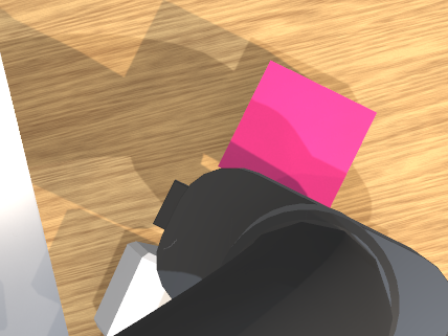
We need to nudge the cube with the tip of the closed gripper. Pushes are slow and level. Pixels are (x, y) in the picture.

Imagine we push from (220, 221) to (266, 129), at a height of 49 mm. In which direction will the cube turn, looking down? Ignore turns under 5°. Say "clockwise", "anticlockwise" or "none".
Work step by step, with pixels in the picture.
In the picture, it goes mostly up.
The center of mass is at (297, 141).
The push's line passes left of the center of mass.
Pushing up, left of the center of mass, turns it clockwise.
Answer: clockwise
